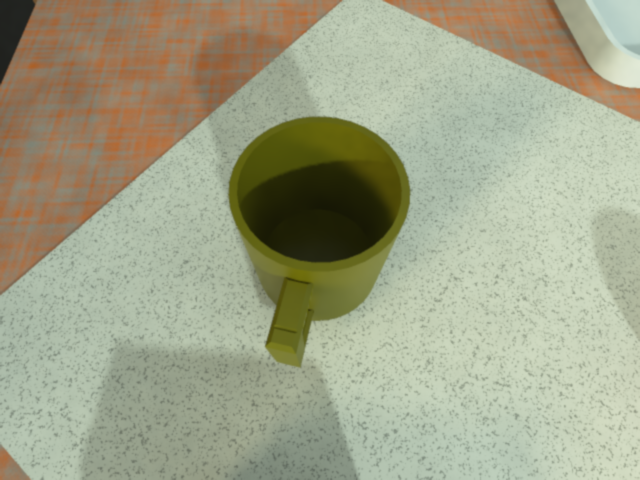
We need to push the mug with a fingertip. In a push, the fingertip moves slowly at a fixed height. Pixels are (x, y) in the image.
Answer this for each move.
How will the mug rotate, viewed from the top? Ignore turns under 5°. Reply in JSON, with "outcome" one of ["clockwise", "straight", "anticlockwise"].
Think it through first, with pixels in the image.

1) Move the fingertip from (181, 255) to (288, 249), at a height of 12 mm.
Center of mass: (315, 246)
Looking along the push, its line passes 9 mm left of the center of mass.
Pushing on the left turns it clockwise.
Answer: {"outcome": "clockwise"}
